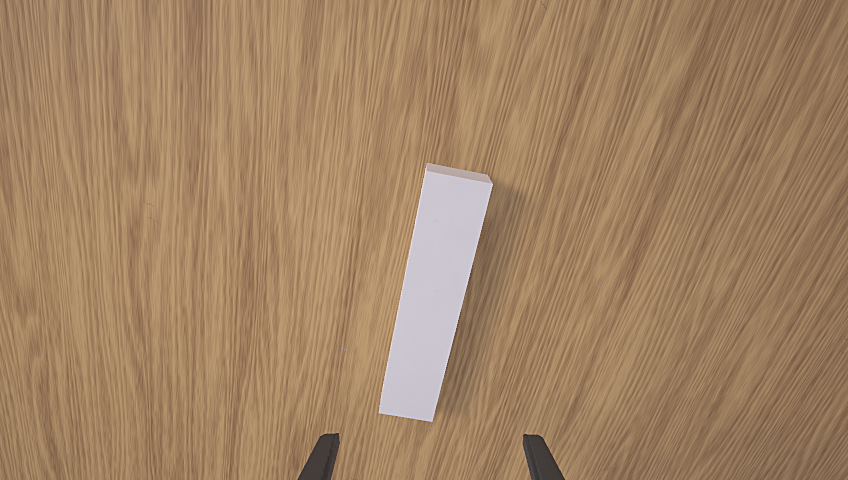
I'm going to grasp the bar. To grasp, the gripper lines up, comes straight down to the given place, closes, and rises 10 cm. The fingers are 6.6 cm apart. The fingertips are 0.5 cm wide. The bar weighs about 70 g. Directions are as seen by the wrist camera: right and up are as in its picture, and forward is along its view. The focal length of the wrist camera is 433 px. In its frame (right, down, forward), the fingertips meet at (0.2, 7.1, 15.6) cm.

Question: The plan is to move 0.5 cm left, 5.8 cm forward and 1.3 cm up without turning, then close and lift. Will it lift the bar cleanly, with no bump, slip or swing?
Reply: No.

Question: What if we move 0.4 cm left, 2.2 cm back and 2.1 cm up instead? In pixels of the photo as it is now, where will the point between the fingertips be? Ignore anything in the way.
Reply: (419, 401)

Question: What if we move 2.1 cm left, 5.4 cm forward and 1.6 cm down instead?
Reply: (385, 420)

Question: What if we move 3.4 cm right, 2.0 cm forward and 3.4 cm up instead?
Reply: (513, 331)

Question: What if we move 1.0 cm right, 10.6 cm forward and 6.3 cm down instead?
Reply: (445, 461)

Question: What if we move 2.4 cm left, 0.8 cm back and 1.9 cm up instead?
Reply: (359, 394)
